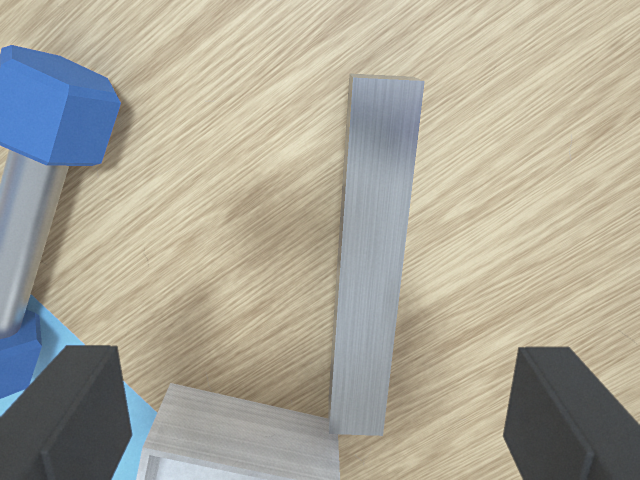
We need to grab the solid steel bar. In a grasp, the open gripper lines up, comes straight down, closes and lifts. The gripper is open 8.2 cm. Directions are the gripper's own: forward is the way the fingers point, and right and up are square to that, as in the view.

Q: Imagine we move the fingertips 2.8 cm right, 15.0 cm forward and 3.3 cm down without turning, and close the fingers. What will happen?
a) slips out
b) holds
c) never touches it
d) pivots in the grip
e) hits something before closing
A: b

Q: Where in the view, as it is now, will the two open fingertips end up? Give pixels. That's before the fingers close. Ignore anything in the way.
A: (293, 255) and (452, 256)

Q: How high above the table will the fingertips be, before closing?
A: 0.5 cm

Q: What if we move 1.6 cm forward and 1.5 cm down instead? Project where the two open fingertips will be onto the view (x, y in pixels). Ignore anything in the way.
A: (157, 399) and (478, 400)

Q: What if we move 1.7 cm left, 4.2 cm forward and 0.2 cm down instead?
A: (119, 303) and (399, 304)

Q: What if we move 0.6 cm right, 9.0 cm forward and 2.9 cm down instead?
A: (229, 304) and (434, 305)

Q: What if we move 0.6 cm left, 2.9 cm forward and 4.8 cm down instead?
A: (160, 459) and (432, 460)

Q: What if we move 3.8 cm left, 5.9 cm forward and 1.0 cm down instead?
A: (78, 298) and (326, 299)

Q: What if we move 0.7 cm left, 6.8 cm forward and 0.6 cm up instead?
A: (175, 245) and (420, 246)
